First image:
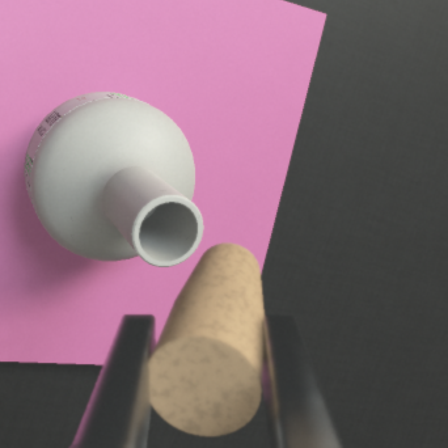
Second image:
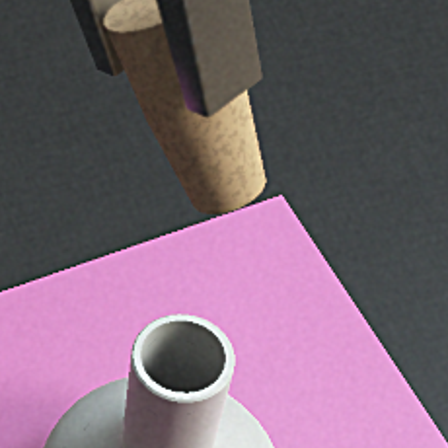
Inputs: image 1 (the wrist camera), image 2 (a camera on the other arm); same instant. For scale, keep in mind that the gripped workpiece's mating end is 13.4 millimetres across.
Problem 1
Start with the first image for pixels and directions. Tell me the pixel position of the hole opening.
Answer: (169, 231)
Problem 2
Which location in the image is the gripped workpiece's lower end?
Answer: (228, 271)
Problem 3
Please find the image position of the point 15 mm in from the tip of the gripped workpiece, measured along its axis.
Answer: (217, 322)
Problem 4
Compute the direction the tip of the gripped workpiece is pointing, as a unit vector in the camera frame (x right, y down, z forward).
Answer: [0.15, -0.28, 0.95]
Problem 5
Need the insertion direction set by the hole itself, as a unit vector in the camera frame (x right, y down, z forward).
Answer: [-0.37, -0.17, 0.91]
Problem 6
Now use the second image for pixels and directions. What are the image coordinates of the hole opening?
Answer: (183, 356)
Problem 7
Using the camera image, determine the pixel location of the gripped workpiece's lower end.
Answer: (228, 191)
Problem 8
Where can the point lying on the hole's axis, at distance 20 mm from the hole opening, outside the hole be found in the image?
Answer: (196, 284)
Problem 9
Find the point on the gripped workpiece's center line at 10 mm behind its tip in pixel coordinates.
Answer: (205, 129)
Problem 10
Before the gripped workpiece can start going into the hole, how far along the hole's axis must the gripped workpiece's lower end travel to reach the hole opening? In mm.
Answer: 36.0 mm
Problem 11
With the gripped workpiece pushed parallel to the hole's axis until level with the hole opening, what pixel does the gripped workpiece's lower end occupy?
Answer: (200, 333)
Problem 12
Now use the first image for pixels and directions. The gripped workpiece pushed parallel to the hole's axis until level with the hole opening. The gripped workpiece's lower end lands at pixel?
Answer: (161, 210)
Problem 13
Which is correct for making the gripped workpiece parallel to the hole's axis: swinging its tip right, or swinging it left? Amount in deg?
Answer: 30° left
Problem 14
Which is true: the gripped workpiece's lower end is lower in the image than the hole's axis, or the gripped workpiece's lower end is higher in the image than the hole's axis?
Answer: Higher
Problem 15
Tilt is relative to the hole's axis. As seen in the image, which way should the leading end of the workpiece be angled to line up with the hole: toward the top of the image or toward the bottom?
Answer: bottom
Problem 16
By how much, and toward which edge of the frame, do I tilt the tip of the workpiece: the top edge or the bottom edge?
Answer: 6° toward the bottom edge
